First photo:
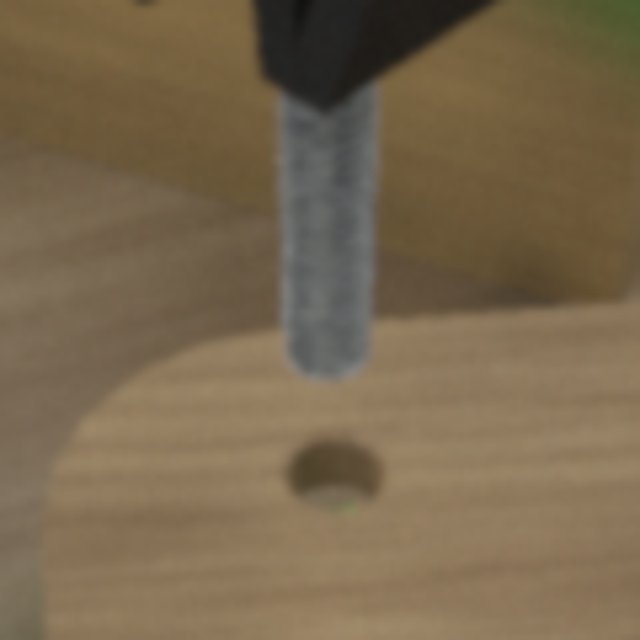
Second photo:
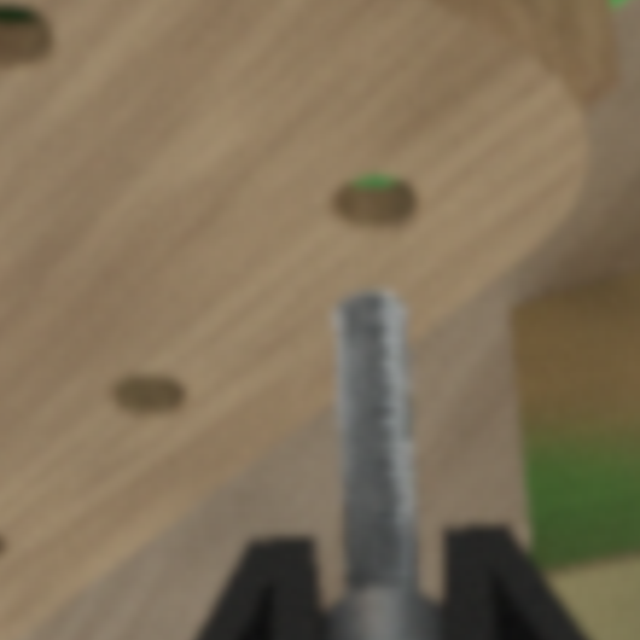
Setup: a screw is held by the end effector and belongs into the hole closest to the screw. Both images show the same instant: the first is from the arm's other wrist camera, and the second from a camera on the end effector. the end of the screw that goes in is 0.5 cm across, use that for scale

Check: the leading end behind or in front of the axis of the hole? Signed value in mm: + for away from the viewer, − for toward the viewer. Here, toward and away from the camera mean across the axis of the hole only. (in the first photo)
-1
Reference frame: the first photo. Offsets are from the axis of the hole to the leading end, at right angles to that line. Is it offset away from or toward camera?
Toward
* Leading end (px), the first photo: (327, 354)
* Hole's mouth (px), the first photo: (335, 469)
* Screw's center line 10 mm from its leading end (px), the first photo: (327, 194)
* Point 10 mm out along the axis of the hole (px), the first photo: (335, 332)
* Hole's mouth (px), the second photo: (375, 206)
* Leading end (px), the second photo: (370, 308)
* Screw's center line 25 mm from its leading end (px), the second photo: (384, 634)
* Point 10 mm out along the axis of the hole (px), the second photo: (382, 321)
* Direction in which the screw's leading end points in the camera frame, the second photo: [-0.02, -0.88, 0.47]
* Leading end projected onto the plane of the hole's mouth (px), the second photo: (365, 194)
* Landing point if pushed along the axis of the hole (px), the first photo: (327, 487)
